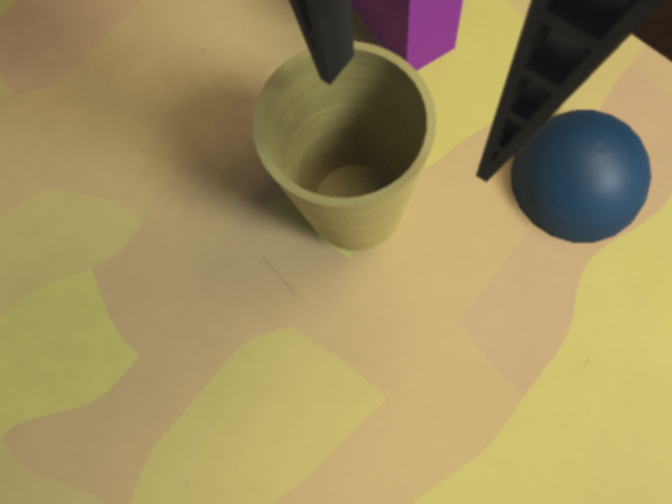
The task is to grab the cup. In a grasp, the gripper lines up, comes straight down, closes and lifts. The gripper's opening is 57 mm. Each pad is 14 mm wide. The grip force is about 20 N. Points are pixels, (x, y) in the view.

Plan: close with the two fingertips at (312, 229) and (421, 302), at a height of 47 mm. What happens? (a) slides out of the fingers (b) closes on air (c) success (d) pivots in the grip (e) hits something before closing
e
